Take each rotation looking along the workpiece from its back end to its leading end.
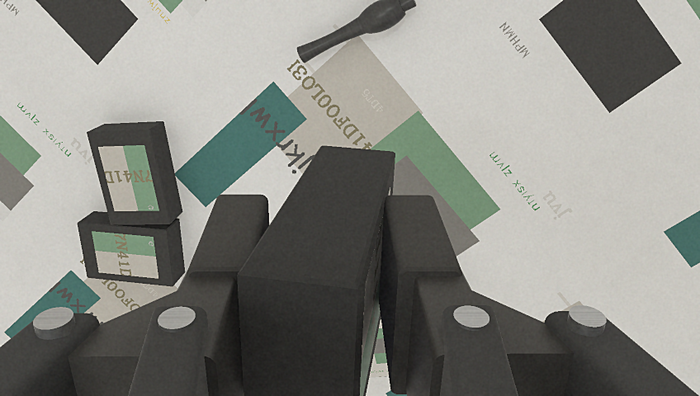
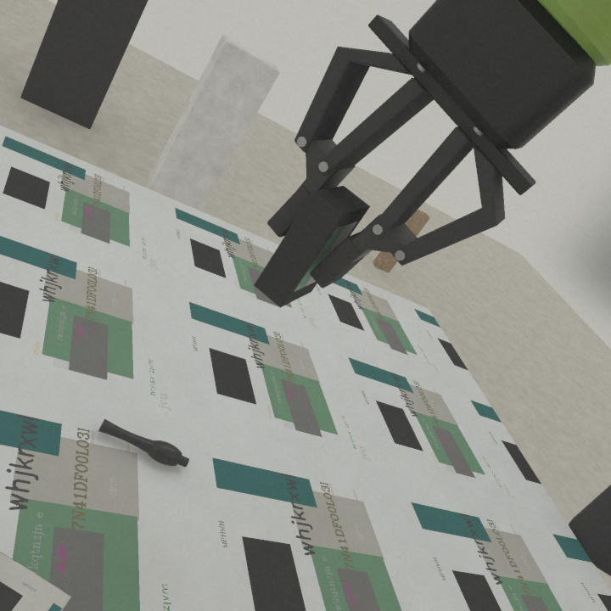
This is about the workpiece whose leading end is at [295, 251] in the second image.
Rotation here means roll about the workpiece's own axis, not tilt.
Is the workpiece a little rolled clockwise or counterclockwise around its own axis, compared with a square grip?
Clockwise
